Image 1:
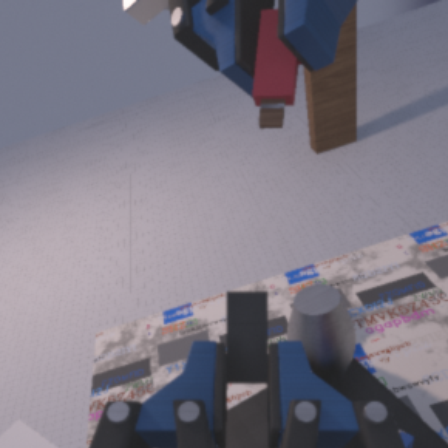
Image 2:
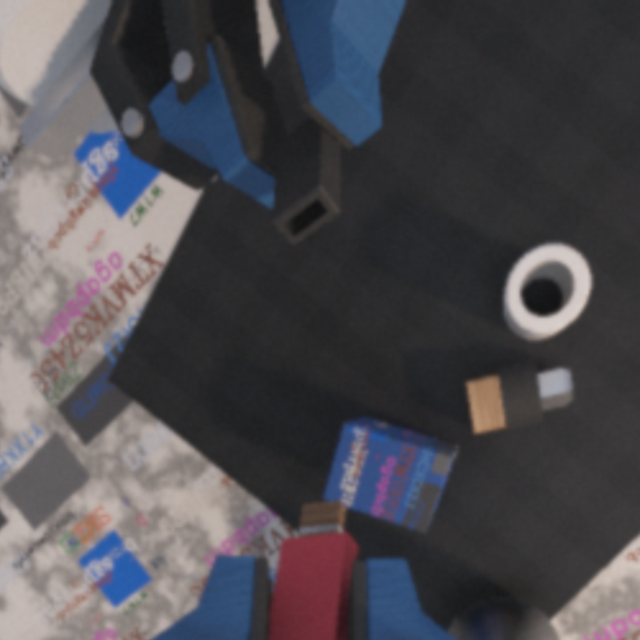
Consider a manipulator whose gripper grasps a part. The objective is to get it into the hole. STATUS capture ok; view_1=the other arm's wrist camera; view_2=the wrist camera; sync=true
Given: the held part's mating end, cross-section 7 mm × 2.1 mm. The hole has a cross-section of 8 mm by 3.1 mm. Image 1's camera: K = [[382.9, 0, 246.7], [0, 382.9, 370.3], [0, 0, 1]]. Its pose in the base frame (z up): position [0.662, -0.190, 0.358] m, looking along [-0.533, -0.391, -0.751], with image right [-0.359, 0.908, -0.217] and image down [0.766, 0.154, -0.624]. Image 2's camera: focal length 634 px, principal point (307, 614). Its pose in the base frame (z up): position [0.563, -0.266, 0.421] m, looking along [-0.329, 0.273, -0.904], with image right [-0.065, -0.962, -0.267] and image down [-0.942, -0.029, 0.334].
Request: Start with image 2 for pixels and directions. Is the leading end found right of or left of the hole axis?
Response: Right
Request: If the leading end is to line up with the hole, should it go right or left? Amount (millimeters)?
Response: 4.7 mm left
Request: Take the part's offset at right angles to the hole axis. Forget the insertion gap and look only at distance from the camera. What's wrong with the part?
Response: Too far from the camera.
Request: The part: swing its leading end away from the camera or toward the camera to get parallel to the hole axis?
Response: Away
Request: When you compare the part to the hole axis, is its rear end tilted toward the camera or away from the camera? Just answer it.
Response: Away
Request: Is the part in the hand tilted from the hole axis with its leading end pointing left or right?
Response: Right
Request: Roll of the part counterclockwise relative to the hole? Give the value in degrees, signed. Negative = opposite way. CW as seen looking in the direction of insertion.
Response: -14
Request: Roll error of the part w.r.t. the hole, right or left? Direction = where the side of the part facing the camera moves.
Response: Right
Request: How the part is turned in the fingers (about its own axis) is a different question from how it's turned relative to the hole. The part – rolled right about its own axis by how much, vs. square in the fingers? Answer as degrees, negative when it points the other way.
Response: -25
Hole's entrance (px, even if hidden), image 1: (247, 292)
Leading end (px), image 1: (270, 126)
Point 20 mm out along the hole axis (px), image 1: (247, 213)
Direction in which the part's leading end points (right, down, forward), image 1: [-0.11, 0.99, 0.10]
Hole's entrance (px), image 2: (305, 218)
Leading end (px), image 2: (324, 505)
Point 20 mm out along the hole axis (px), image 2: (302, 296)
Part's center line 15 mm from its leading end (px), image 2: (313, 585)
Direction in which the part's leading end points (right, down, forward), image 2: [0.12, -0.92, 0.36]
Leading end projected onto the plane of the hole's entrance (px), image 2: (328, 301)
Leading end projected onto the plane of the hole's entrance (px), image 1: (269, 297)
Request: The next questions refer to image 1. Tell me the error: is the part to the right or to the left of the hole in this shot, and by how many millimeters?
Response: To the right, 6.3 millimeters
